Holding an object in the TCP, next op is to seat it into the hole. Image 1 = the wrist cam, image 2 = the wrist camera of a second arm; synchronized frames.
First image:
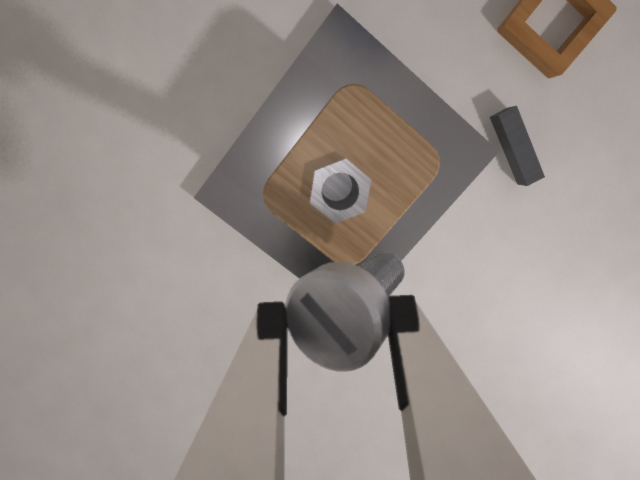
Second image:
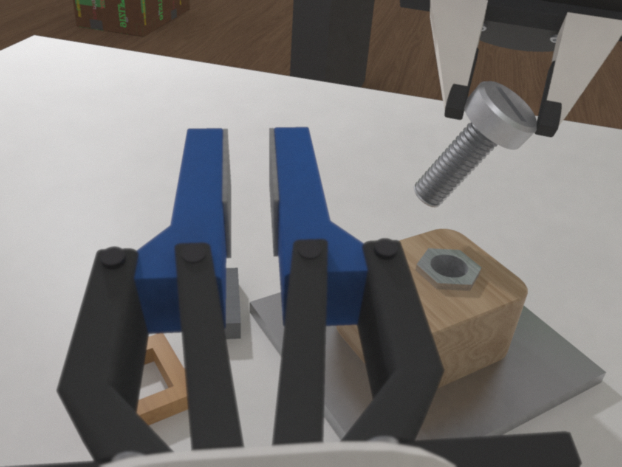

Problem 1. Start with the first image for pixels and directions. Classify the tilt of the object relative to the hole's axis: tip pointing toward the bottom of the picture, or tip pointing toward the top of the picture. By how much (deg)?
1 degree down

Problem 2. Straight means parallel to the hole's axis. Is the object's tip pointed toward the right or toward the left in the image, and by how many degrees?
Toward the right, 27°

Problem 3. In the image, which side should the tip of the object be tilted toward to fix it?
Left

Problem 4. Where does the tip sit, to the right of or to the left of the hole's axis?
right

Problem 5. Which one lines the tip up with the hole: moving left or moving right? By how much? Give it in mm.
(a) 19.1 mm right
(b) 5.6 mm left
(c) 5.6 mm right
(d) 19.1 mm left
d

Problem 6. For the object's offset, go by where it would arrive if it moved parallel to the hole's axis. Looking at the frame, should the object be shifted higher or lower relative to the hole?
Higher

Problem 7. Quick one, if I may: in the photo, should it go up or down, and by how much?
Up, 31.4 mm
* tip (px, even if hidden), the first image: (386, 269)
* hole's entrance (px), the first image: (340, 191)
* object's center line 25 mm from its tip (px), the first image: (367, 287)
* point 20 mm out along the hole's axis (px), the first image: (343, 197)
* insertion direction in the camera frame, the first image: [0.00, -0.22, 0.98]
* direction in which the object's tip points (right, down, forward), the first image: [0.45, -0.18, 0.87]
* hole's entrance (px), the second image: (449, 265)
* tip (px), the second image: (426, 195)
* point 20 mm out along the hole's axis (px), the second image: (458, 228)
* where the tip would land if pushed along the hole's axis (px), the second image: (421, 219)
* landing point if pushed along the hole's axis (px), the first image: (381, 260)
